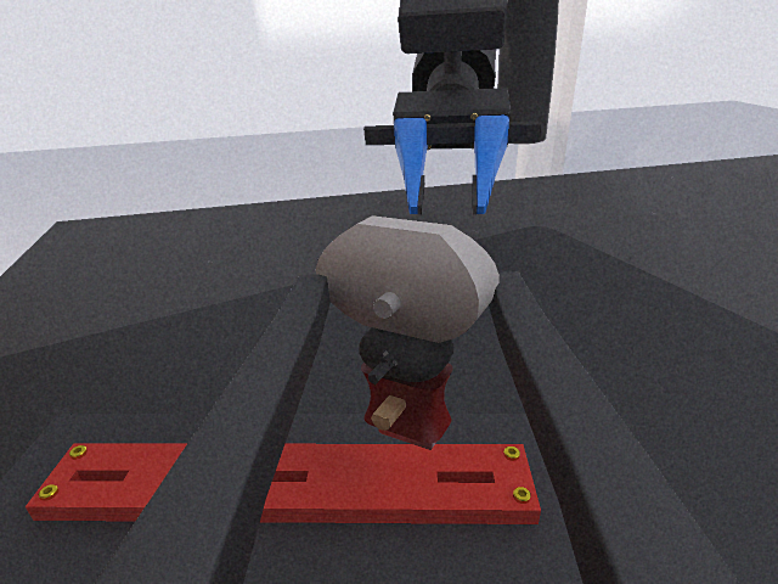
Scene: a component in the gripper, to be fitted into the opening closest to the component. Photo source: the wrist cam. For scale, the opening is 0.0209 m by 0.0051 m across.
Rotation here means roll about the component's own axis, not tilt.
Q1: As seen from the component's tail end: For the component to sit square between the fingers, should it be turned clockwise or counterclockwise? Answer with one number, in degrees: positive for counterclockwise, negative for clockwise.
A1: 26
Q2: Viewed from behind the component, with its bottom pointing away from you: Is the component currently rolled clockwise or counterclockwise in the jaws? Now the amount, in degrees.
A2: clockwise, 26°
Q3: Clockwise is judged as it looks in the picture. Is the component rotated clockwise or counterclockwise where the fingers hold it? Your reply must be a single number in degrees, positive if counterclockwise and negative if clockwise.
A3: -26
